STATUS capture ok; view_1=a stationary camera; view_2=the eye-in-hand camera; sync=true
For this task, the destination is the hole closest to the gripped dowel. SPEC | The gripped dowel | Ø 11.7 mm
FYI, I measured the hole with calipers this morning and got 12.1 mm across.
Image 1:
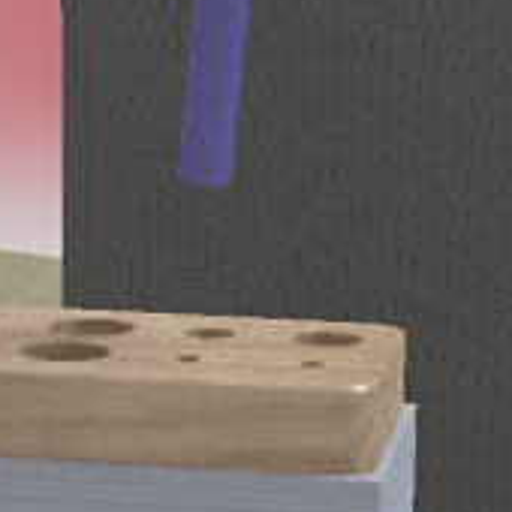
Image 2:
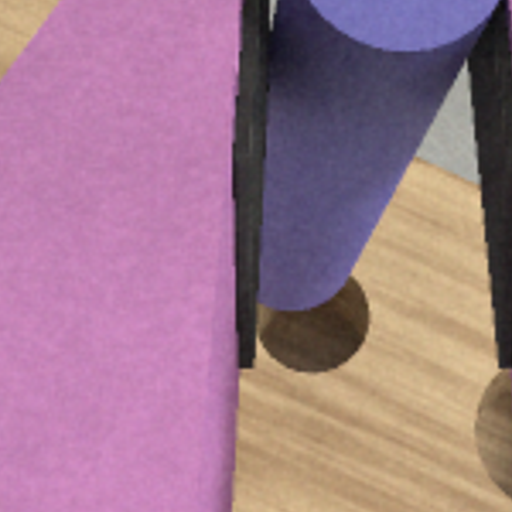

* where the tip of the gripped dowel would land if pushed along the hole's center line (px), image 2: (288,343)
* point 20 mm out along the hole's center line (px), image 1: (210,247)
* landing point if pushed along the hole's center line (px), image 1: (202,336)
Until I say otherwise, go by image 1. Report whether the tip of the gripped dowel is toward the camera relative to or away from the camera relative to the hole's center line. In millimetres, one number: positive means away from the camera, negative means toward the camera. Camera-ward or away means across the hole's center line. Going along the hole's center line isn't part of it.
-3
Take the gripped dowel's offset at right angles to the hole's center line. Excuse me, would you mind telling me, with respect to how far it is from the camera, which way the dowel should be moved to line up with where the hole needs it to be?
Farther from the camera
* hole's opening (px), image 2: (312,316)
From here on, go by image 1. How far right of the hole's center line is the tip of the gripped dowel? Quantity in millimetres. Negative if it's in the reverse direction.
-2
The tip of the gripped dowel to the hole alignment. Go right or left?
right
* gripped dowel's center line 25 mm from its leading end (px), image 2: (312,186)
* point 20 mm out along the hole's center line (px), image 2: (314,263)
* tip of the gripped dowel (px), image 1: (204,179)
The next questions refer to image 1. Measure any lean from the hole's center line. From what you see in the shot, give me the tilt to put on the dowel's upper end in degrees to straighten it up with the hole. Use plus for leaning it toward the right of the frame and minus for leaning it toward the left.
-5°
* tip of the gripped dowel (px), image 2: (290,245)
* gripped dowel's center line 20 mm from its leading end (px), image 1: (213,92)
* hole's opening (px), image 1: (209,333)
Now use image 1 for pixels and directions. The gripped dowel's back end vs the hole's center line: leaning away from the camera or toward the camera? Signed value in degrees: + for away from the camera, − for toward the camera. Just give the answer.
-4
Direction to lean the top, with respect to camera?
Away from the camera.
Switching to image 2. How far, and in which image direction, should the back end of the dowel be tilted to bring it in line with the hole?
4° to the left
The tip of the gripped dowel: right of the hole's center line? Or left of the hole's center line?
left
